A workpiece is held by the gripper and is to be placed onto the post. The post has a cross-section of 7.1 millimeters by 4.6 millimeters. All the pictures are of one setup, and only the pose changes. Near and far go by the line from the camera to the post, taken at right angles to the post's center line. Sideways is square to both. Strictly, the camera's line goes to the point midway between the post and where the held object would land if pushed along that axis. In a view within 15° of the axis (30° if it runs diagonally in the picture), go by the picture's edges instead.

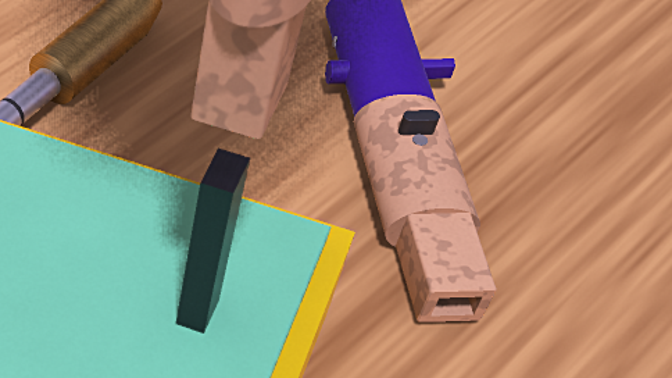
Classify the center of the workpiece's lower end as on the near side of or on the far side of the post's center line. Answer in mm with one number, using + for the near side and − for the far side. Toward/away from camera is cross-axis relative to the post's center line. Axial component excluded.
0
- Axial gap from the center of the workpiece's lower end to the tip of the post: 12 mm

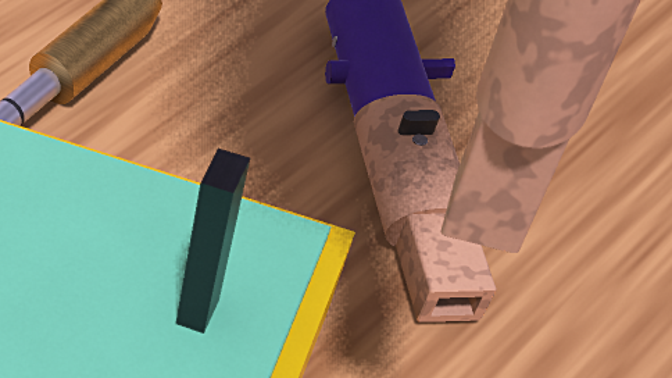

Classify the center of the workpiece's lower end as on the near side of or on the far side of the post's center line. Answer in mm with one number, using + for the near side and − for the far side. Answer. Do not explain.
1
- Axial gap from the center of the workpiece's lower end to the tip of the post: 6 mm

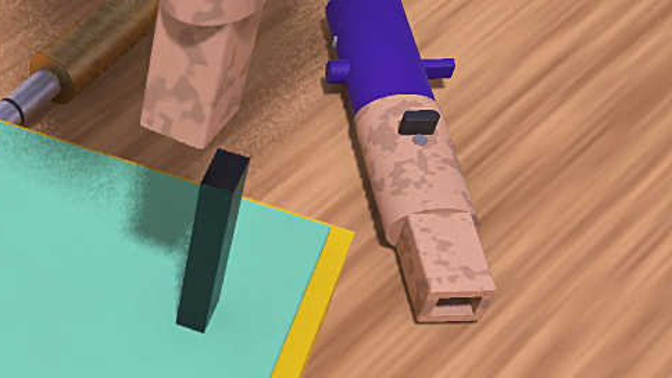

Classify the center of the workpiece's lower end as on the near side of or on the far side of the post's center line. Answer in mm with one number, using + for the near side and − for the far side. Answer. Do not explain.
-1
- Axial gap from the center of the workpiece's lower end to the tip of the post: 7 mm

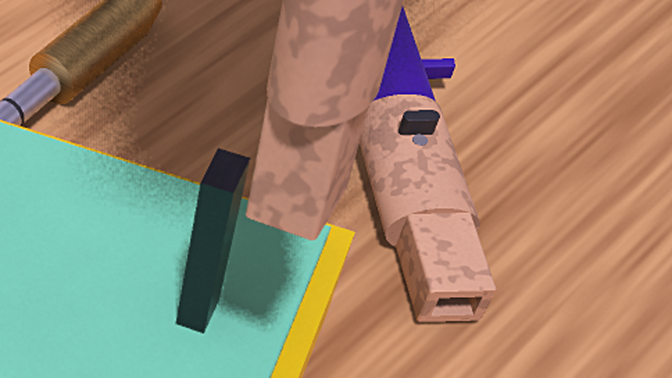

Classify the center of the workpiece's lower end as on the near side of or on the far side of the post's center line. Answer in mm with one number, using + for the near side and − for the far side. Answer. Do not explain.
8
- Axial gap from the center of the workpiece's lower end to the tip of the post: 5 mm

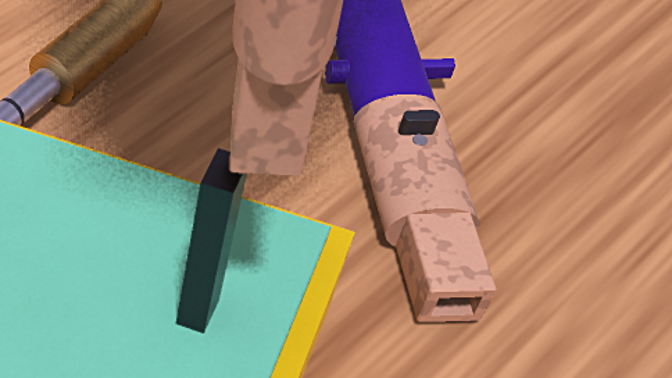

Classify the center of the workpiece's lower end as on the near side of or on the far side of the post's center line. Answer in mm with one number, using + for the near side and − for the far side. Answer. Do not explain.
-2
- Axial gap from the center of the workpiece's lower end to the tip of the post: 4 mm

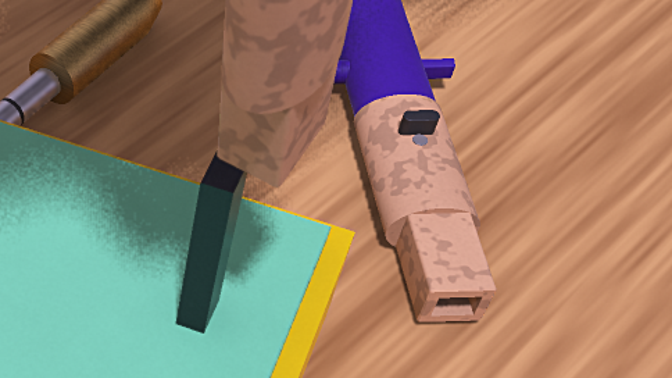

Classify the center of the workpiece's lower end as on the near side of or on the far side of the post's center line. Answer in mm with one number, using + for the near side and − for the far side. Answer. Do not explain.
1
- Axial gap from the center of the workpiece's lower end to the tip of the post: 8 mm

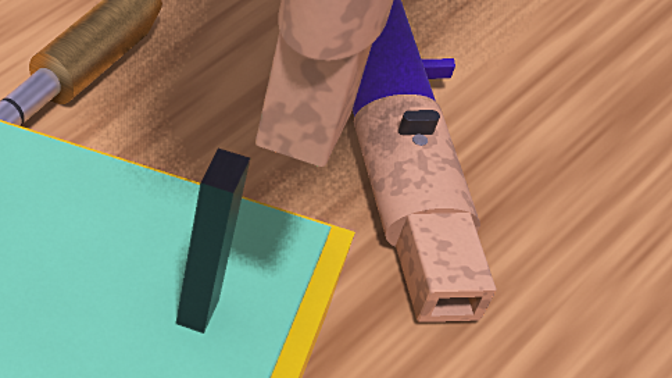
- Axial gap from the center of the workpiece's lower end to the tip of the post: 8 mm

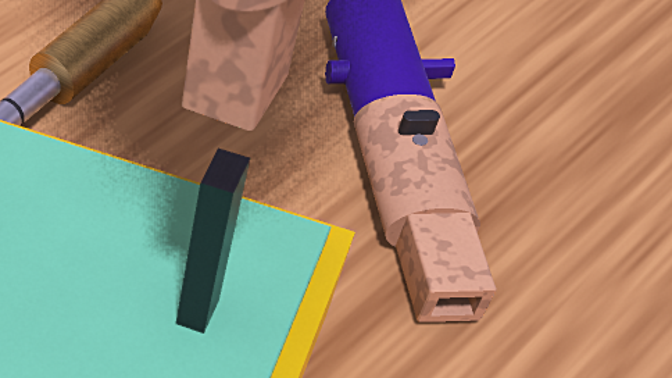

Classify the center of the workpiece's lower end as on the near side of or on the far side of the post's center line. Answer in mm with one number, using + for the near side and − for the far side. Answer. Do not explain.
4
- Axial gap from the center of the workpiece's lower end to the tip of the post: 17 mm
